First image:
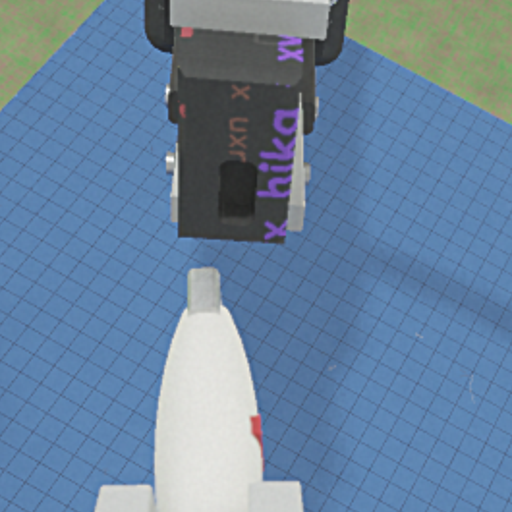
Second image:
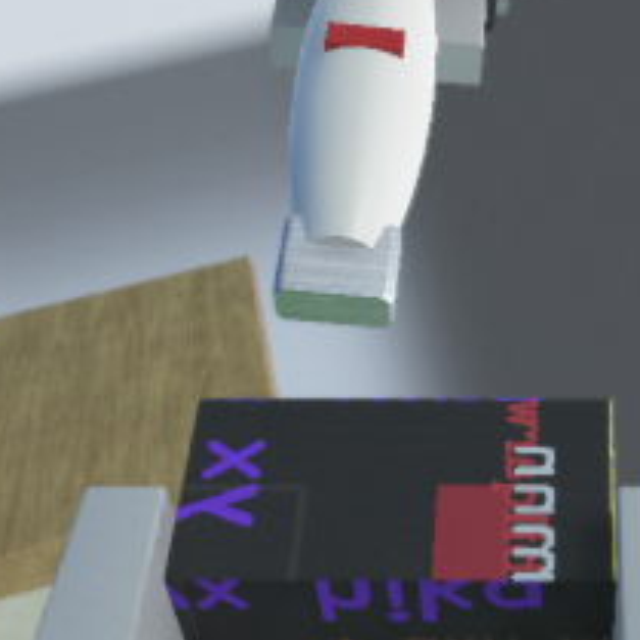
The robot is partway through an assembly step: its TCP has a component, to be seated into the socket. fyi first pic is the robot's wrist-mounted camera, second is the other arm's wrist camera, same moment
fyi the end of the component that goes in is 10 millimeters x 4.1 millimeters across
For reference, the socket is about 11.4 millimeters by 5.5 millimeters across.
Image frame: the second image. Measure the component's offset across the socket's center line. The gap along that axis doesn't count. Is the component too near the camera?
No
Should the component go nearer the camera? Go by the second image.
Yes
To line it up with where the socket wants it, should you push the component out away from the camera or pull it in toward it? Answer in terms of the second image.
Pull in
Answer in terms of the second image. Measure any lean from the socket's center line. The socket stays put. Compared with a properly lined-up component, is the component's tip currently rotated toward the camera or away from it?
The tip is rotated 3° away from the camera.
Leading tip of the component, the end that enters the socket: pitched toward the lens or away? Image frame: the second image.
Away
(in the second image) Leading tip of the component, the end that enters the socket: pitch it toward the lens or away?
Toward the lens
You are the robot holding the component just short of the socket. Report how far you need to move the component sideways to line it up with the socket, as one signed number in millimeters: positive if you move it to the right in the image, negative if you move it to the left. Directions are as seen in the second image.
+2.7 mm
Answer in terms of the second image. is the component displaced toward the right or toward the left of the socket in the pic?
toward the left
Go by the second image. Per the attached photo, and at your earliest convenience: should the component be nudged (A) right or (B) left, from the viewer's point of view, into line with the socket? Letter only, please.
A
